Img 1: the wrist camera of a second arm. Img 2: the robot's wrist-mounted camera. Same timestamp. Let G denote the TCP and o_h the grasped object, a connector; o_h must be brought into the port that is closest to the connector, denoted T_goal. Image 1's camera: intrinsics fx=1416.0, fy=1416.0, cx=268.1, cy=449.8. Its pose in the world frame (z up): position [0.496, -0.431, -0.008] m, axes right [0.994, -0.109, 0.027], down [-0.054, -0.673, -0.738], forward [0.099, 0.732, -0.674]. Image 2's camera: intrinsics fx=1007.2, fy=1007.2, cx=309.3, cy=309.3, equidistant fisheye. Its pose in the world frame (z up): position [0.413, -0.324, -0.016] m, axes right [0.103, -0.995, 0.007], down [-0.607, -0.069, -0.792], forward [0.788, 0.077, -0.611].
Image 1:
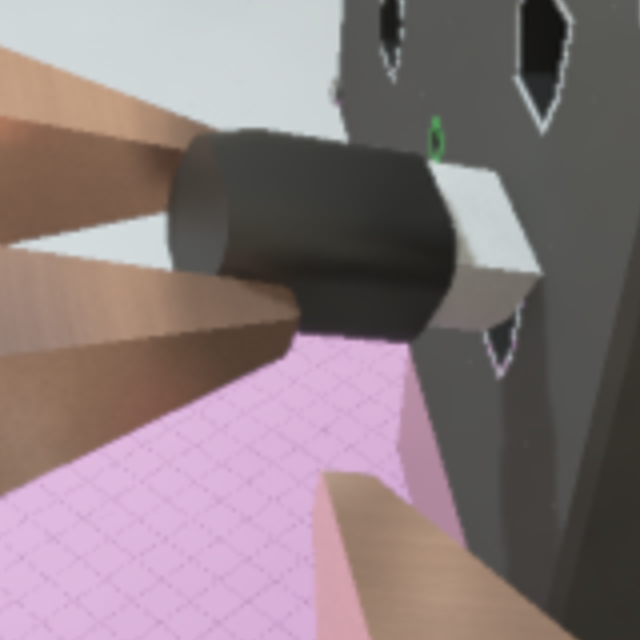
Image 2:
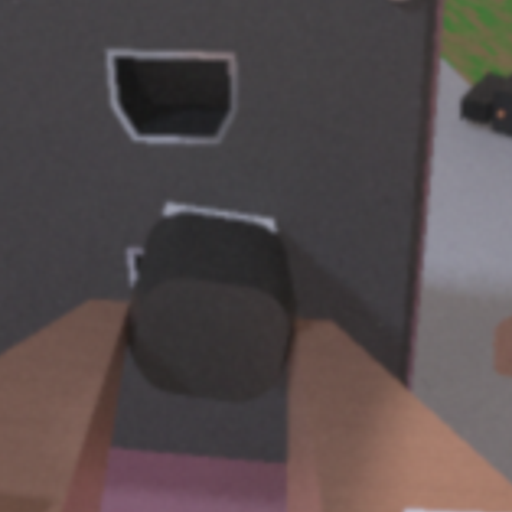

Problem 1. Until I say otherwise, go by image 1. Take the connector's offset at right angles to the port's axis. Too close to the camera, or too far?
Too close.
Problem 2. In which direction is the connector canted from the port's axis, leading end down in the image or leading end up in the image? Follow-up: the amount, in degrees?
Down, 8°
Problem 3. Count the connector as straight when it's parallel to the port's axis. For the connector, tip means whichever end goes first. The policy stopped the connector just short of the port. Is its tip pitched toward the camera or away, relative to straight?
Its tip is pitched away from the camera.
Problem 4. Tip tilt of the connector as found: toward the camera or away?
As found, the tip is tilted 19° away from the camera.
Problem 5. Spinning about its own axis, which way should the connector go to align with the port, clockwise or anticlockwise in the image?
It should go anticlockwise.
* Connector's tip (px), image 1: (493, 259)
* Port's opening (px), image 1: (496, 301)
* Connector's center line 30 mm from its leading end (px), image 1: (262, 230)
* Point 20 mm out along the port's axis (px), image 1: (339, 308)
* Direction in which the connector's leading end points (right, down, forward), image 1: [0.91, 0.05, 0.42]
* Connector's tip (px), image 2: (213, 249)
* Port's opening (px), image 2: (187, 288)
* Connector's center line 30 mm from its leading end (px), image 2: (211, 318)
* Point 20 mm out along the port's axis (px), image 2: (160, 368)
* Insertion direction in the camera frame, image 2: [0.10, -0.61, 0.79]
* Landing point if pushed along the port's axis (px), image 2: (217, 238)
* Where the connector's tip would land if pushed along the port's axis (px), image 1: (518, 258)
